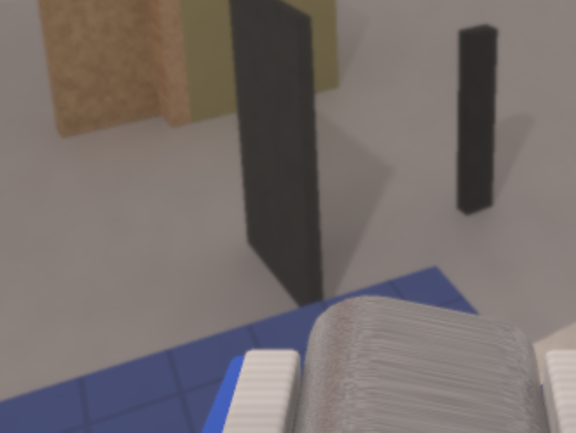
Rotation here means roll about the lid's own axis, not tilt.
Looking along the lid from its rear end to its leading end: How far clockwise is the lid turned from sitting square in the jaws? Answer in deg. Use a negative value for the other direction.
14
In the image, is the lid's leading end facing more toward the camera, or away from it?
away
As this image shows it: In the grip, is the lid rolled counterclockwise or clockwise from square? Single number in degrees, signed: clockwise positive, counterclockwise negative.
14
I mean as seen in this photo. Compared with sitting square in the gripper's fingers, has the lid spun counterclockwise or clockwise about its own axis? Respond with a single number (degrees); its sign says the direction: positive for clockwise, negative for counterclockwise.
14
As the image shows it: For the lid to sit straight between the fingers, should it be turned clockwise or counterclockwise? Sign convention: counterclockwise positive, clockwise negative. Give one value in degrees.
14
